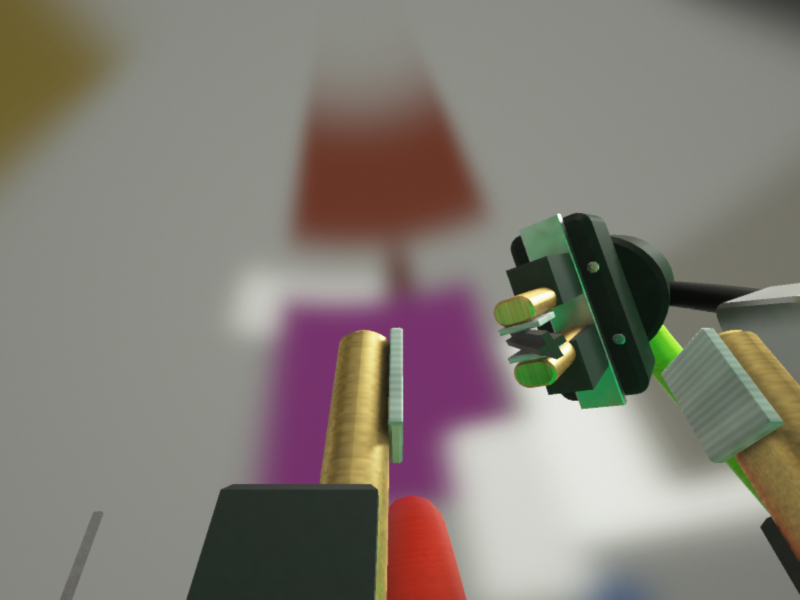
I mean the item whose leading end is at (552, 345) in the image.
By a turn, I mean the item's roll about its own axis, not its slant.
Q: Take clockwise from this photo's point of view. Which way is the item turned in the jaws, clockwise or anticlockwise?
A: anticlockwise
